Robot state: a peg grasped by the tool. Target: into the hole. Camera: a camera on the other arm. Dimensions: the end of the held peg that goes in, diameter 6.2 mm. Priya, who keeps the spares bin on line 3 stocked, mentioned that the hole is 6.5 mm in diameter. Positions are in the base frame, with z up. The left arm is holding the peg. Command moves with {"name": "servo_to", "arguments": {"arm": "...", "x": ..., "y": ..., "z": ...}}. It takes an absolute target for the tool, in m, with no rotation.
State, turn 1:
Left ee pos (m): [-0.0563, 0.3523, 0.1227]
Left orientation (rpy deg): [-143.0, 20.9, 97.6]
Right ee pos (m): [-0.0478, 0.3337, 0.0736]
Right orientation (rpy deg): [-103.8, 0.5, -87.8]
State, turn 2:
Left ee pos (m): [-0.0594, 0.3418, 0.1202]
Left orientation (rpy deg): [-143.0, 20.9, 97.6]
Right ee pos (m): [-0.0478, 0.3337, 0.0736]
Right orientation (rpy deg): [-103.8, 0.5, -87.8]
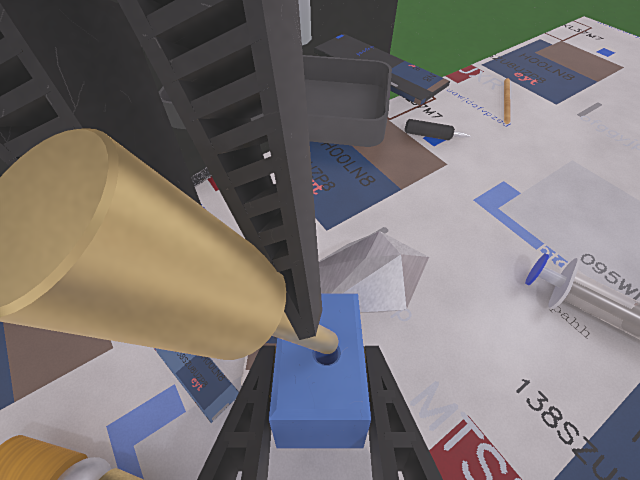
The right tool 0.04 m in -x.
{"name": "servo_to", "arguments": {"arm": "right", "x": -0.0878, "y": 0.3337, "z": 0.0736}}

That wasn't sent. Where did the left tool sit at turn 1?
[-0.0563, 0.3523, 0.1227]

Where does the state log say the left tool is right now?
[-0.0594, 0.3418, 0.1202]
